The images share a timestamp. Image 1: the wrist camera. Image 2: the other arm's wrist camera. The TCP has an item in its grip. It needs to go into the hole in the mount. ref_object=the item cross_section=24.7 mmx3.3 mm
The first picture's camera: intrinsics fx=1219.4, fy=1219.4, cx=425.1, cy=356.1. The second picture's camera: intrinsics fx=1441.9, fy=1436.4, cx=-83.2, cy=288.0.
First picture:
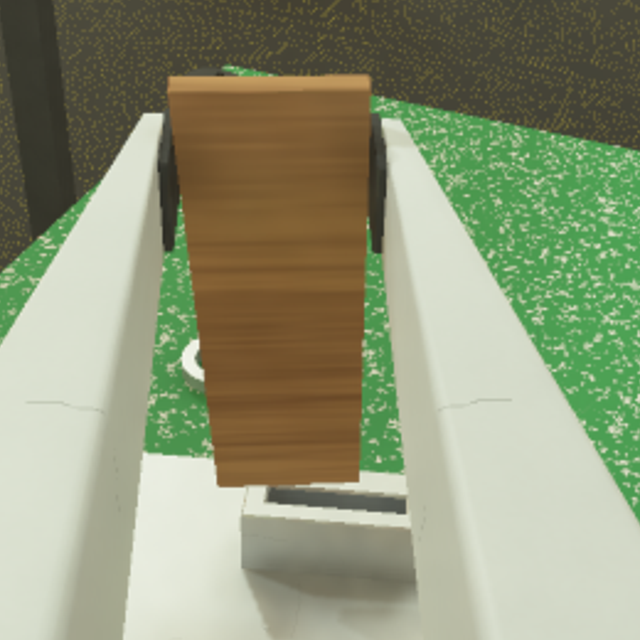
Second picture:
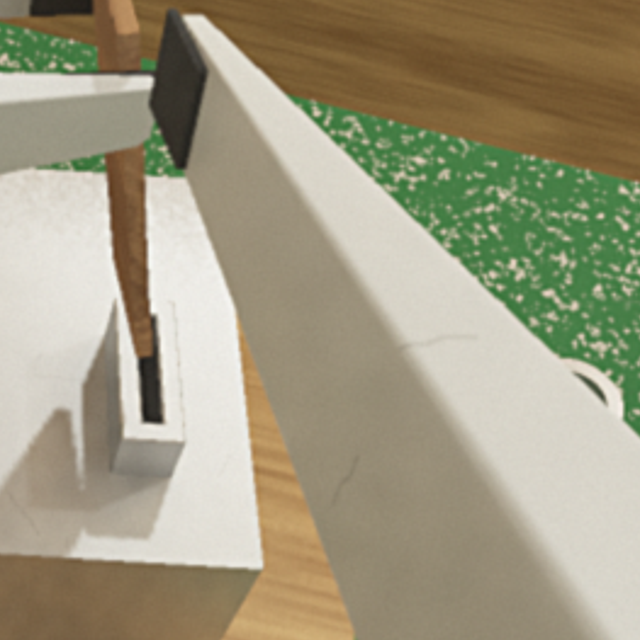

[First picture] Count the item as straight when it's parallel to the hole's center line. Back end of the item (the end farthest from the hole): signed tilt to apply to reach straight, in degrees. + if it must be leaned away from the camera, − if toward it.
12°

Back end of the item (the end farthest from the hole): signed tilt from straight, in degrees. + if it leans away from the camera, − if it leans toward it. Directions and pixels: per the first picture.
-12°

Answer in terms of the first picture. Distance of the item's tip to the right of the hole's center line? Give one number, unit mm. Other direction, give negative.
-9

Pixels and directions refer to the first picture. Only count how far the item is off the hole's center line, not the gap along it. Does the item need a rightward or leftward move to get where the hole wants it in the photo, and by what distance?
Rightward, 9 mm

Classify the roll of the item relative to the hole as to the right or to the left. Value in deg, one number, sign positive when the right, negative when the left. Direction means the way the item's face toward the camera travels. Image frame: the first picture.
8

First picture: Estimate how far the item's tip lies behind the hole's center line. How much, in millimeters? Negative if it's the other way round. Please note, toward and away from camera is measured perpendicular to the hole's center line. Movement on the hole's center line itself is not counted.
-4

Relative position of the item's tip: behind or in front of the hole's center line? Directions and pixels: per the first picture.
in front

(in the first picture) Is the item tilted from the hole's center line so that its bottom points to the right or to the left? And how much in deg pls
1° right

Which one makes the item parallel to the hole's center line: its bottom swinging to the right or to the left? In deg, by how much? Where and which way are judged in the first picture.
1° left
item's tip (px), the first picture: (288, 477)
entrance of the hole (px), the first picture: (337, 498)
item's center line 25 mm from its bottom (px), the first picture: (284, 389)
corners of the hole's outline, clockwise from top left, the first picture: (269, 485), (406, 496), (405, 512), (266, 501)
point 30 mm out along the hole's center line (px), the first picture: (342, 372)
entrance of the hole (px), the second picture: (149, 367)
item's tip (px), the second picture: (131, 306)
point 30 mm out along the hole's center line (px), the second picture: (179, 278)
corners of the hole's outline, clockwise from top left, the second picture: (136, 314), (155, 315), (163, 423), (142, 421)
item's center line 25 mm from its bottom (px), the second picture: (127, 227)
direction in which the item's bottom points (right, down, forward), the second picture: [0.15, 0.59, 0.79]
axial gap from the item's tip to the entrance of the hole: 9 mm
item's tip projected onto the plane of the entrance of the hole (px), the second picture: (124, 330)
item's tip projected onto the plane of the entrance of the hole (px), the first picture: (288, 513)

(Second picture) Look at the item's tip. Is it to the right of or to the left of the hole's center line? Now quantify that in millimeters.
7 mm left

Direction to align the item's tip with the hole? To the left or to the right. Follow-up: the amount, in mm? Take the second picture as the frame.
7 mm right
